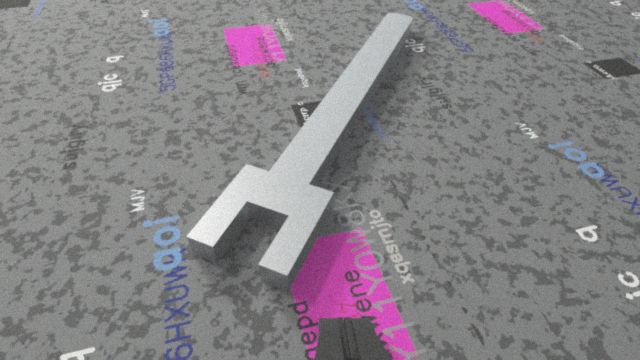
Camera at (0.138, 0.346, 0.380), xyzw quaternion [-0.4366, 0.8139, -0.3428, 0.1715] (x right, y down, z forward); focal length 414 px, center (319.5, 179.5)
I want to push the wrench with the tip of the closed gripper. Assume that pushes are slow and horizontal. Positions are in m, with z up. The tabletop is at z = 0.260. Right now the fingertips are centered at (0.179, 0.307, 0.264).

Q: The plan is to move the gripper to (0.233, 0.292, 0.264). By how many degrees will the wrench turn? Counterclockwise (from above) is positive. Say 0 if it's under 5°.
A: -11

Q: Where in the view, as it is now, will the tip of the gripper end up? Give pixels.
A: (290, 192)

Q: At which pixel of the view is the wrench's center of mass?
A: (338, 113)

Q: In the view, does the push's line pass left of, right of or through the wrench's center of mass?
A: Left of it

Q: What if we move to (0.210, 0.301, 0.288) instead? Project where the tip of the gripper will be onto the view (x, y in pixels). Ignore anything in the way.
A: (303, 198)
